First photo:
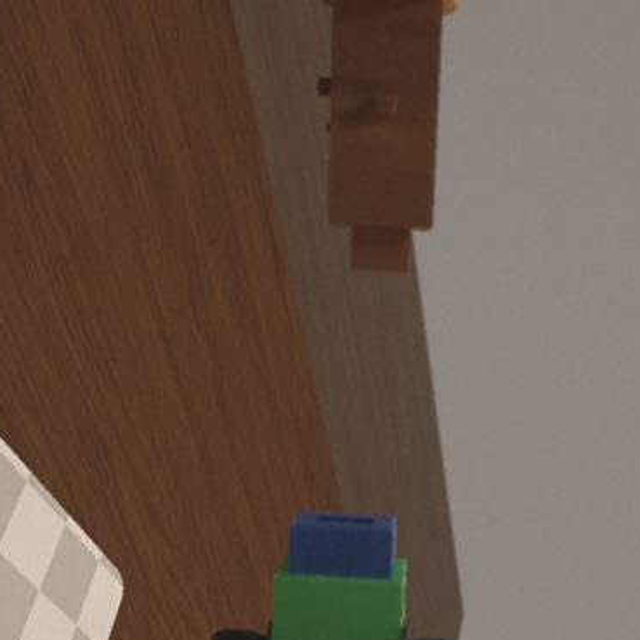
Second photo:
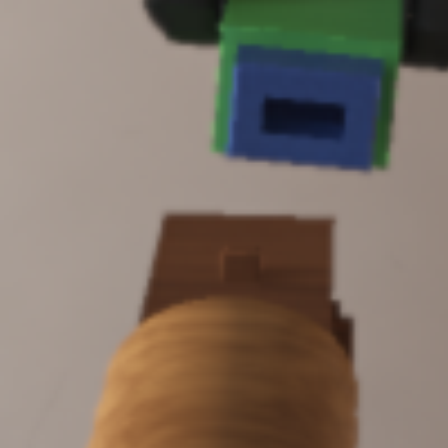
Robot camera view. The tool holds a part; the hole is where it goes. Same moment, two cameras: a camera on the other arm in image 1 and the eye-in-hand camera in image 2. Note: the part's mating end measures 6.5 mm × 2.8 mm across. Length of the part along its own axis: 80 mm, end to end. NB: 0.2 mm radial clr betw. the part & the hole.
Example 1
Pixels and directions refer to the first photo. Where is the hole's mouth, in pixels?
[344, 519]

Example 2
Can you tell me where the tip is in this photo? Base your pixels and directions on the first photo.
[378, 271]

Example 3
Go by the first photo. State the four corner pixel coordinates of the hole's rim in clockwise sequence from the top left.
[317, 515], [374, 518], [372, 524], [315, 521]

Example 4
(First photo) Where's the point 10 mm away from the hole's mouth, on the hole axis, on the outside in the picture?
[348, 437]

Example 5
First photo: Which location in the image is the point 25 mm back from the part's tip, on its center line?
[386, 37]

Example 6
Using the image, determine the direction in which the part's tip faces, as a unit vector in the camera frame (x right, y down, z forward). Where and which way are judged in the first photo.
[-0.05, 0.98, 0.20]

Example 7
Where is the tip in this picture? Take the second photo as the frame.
[252, 237]

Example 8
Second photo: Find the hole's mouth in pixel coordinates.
[303, 118]

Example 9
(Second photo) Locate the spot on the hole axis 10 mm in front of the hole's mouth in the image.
[299, 156]

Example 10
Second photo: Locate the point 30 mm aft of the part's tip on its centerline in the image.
[230, 405]

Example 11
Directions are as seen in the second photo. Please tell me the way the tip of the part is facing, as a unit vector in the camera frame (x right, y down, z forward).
[-0.09, -0.31, 0.95]

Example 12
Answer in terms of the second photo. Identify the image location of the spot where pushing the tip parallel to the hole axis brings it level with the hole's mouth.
[271, 116]

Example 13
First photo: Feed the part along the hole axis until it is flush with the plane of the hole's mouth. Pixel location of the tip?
[367, 521]

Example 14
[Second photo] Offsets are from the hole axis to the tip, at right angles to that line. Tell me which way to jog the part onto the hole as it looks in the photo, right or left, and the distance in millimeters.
Right, 3 millimeters

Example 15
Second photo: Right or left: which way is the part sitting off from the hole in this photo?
left

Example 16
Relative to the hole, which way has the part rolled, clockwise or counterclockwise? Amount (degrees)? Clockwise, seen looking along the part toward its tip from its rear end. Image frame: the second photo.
counterclockwise, 4°

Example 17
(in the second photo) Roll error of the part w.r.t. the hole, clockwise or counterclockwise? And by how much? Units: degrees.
counterclockwise, 4°

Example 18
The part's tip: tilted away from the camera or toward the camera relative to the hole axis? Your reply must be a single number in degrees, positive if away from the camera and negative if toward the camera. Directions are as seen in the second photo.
0
